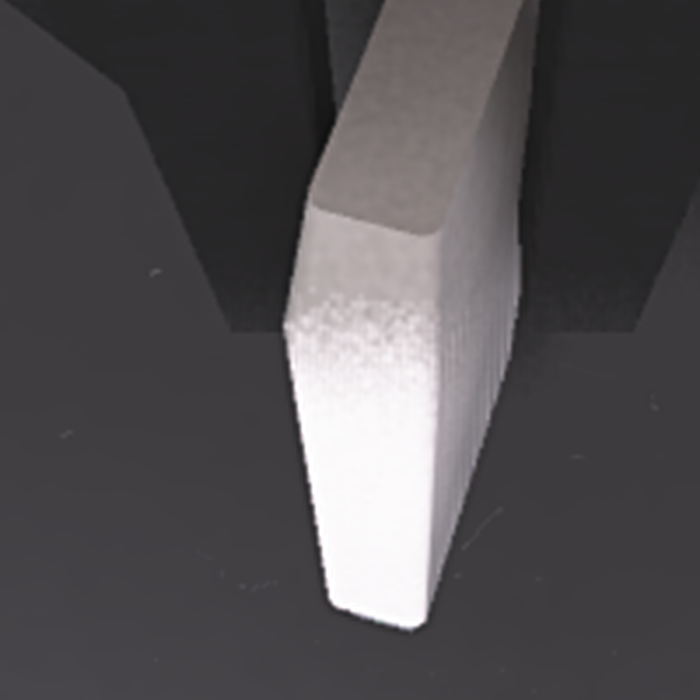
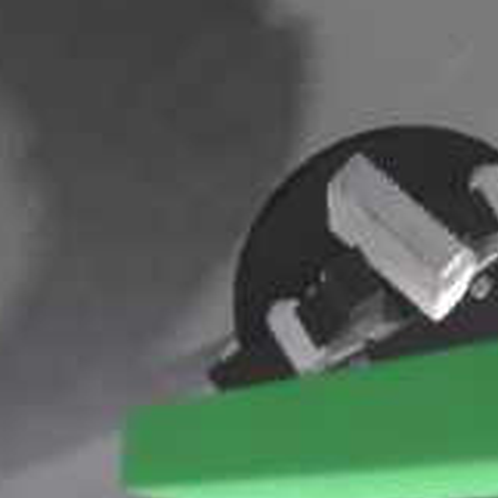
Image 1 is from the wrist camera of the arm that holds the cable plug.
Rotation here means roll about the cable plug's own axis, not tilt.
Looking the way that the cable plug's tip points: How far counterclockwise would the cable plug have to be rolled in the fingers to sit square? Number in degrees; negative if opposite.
+16.1
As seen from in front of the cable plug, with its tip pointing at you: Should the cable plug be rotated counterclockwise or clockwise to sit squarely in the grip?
Clockwise
